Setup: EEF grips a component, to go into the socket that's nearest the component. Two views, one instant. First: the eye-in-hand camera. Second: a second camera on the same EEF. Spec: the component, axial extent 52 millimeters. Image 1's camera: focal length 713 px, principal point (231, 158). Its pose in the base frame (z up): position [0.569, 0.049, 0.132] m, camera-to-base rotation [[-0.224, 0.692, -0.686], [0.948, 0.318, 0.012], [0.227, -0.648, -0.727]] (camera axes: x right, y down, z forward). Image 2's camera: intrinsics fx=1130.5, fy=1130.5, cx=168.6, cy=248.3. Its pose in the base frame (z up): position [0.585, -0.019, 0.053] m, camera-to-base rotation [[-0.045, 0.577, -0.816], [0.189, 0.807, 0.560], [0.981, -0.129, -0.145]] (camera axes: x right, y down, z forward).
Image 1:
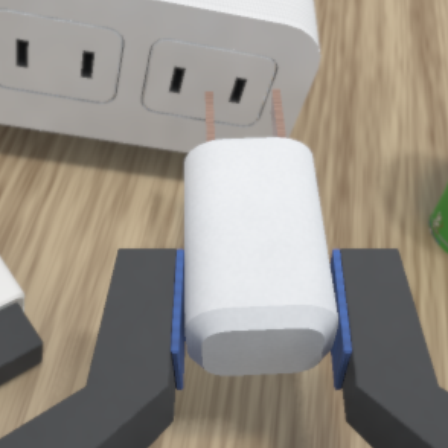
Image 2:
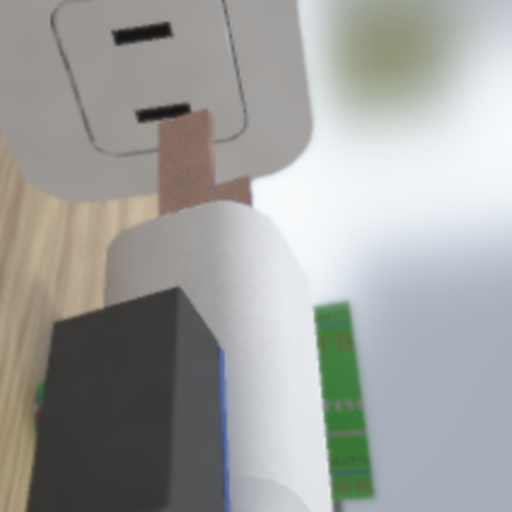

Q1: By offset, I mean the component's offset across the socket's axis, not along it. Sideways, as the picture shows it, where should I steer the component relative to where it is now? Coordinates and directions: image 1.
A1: Further left
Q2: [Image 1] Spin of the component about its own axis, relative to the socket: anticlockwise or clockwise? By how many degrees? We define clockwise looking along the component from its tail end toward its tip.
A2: 13° anticlockwise
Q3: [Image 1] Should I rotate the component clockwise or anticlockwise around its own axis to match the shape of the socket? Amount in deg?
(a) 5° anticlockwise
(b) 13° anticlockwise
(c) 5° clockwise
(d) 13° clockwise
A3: d
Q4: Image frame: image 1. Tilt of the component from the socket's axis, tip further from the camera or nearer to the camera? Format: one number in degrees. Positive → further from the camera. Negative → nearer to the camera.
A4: -1
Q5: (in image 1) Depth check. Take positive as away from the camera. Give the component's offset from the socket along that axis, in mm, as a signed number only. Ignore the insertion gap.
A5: -4.1
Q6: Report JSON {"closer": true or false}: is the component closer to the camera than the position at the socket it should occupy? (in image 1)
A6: {"closer": true}
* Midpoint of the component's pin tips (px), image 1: (242, 100)
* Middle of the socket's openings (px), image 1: (207, 85)
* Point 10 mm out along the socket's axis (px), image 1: (206, 120)
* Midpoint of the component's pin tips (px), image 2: (206, 151)
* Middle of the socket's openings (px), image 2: (153, 74)
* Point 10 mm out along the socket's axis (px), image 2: (152, 129)
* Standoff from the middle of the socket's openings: 8.7 mm
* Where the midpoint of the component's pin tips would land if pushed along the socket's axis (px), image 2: (205, 103)
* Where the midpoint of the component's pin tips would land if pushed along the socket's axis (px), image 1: (241, 70)
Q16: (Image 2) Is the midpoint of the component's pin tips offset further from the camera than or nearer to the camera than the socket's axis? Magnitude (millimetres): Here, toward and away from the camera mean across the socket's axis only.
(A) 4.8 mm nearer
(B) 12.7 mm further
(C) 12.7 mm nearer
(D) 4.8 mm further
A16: D
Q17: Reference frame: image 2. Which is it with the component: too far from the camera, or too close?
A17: Too far from the camera, 4.8 mm.
